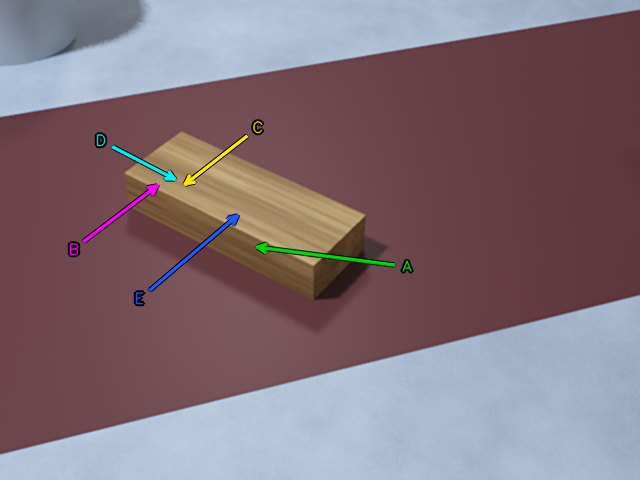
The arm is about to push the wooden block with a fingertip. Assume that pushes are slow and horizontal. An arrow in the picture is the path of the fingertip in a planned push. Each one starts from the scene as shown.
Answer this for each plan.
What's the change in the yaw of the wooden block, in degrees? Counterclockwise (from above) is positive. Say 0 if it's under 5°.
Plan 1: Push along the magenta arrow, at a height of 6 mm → -15
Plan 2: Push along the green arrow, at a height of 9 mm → -16
